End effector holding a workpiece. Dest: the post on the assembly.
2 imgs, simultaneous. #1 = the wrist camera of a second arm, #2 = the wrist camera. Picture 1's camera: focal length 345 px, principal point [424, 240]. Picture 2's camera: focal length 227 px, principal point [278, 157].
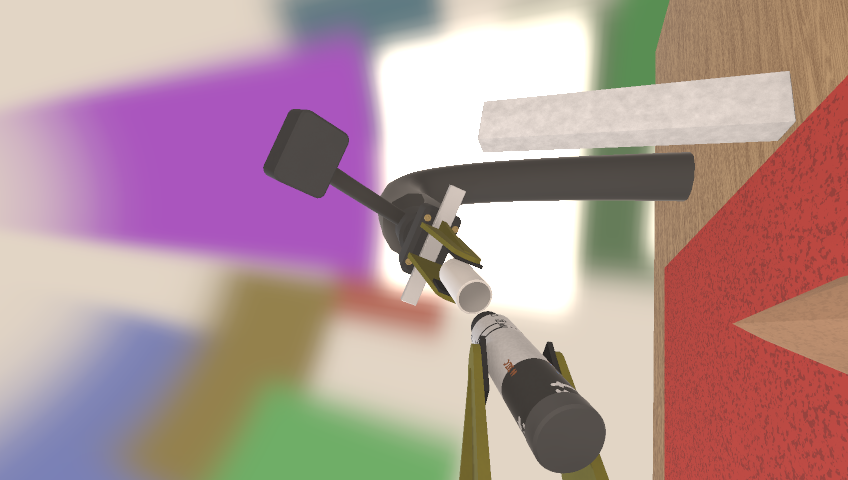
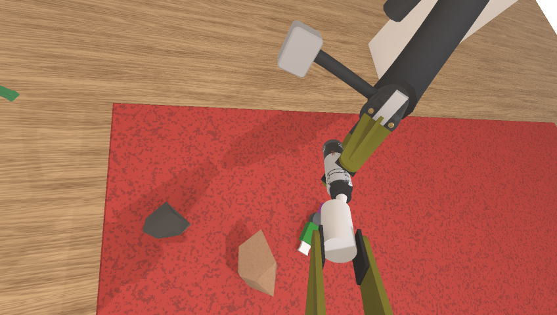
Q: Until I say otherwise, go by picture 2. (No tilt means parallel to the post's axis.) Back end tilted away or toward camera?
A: toward
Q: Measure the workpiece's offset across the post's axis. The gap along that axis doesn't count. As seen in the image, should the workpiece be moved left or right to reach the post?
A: Right
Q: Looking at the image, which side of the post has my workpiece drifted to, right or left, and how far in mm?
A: Left, 4.6 mm
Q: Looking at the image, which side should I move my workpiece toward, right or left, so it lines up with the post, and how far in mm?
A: Right, 4.6 mm
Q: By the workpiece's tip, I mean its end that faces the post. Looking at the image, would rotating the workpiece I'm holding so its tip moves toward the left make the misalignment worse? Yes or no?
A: No
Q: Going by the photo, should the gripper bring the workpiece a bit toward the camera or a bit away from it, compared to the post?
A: A bit away from the camera, 5.0 mm.
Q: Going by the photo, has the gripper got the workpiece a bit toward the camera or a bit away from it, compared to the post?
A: A bit toward the camera, 5.0 mm.
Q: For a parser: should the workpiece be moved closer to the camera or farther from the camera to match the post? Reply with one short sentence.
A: It should be moved farther from the camera.
